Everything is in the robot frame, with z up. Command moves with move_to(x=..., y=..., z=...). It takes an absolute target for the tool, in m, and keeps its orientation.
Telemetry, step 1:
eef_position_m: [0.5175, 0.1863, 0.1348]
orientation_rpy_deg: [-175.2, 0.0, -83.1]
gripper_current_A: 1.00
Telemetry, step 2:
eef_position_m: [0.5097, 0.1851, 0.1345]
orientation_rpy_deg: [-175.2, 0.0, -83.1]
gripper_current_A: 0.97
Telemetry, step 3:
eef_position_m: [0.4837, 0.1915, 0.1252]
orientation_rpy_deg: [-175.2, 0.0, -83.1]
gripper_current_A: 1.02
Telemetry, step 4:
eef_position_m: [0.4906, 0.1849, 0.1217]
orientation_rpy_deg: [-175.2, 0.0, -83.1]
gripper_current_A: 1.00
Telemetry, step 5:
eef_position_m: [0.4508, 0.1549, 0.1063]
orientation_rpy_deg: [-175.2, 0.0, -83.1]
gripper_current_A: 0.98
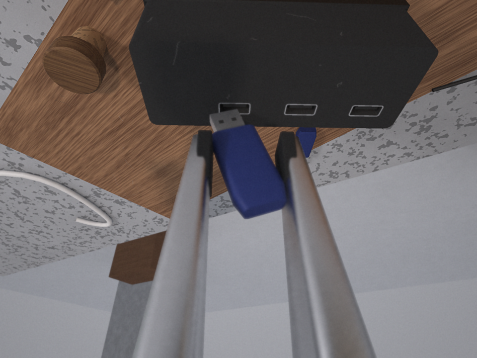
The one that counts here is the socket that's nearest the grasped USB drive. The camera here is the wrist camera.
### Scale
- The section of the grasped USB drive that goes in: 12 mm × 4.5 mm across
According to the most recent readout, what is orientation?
[-175.2, 0.0, -83.1]
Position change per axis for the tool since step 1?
[-0.0667, -0.0314, -0.0285]
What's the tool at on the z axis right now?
0.1063 m
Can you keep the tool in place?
move_to(x=0.4508, y=0.1549, z=0.1063)
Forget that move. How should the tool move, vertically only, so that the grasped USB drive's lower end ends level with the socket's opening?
move_to(x=0.4508, y=0.1549, z=0.1025)
